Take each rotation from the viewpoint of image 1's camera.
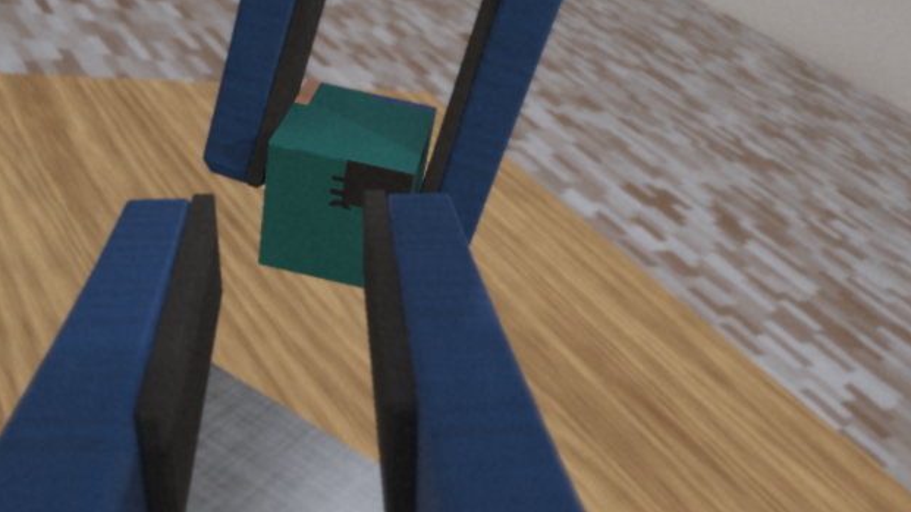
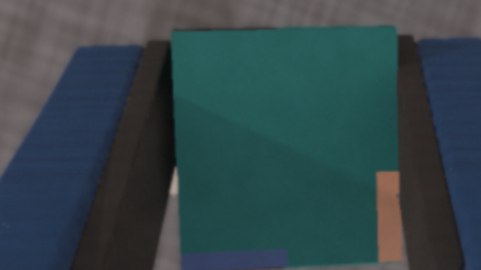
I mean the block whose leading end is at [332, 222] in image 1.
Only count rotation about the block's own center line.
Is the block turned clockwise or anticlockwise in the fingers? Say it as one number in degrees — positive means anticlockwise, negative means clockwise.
6

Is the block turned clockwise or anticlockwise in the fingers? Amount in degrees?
6 deg anticlockwise
